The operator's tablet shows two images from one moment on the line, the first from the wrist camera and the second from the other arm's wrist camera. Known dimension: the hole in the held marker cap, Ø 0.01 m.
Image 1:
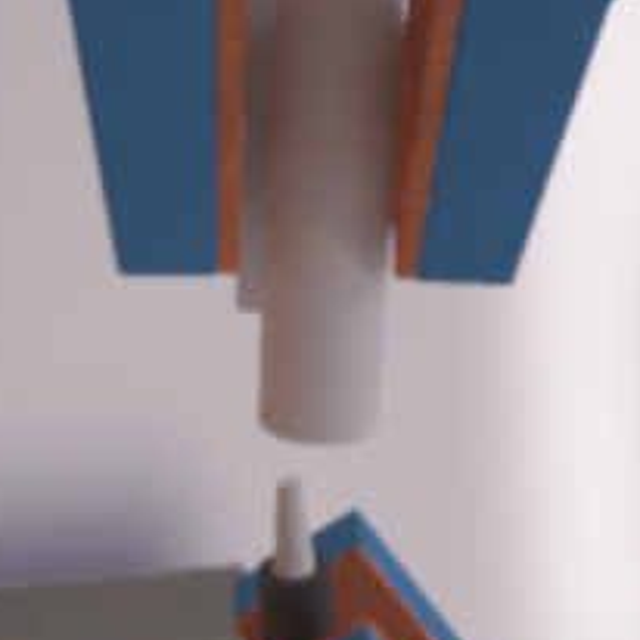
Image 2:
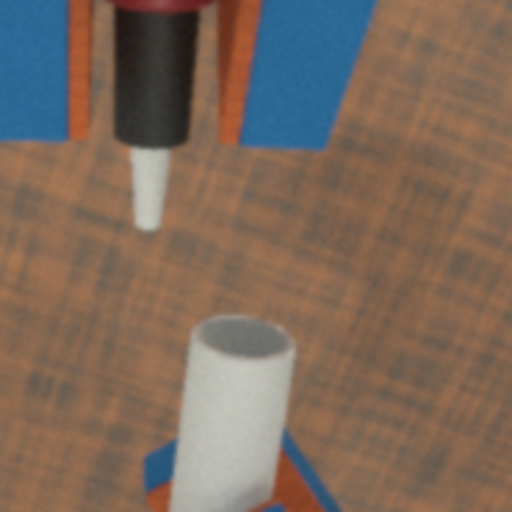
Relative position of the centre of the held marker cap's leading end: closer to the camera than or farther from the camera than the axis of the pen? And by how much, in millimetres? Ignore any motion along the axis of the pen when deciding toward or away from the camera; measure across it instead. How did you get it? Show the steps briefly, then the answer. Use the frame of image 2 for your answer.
Image 2: leading end at [244, 336], pen at [147, 224]
Image 1: leading end at [319, 423], pen at [289, 482]
Let g be the gap along the axis, d the offset away from image 2's camera, and s the offset to the right in image 2
s ≈ 11.6 mm
In image 2 it looks 12.3 mm out along the axis: 0.9 g - 0.44 d + 0.02 s = 12.3
In image 1 it looks 3.2 mm across the axis (right is positive): -1.0 d + 0.05 s = 3.2
Solving: g = 12.1 mm, d = -2.6 mm
=> closer, 2.6 mm
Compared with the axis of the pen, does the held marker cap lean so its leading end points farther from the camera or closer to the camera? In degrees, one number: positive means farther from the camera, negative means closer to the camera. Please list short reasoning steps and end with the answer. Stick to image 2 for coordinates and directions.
Leading end at [244, 336]
20 mm back along its center line: [222, 486]
If it were straight, that would be at [232, 480]
The difference has a component of 8.0 px closer to the camera
At about 4.84 px/mm, that's 8.0 / 4.84 = 1.7 mm
Its back end leans asin(1.7 / 20) = 5° that way, so its leading end points farther from the camera
=> +5
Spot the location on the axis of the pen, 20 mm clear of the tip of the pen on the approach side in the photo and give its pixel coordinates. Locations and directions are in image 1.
[279, 309]
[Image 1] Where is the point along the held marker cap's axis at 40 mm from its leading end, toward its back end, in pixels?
[337, 17]
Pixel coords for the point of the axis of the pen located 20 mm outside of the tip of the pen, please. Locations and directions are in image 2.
[141, 377]
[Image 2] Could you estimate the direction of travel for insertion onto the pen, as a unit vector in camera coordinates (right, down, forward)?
[0.06, -0.77, -0.63]
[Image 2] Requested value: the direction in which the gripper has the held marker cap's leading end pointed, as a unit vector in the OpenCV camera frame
[0.12, -0.82, -0.56]
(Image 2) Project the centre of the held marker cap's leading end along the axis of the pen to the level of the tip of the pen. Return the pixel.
[252, 240]
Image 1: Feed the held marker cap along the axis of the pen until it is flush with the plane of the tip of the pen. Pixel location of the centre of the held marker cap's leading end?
[323, 531]
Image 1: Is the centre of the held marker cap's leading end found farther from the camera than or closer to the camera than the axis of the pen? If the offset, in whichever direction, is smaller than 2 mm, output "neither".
closer
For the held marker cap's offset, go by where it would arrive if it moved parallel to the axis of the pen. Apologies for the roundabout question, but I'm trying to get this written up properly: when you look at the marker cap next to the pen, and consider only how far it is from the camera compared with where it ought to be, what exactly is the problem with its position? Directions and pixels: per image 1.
It's too close to the camera
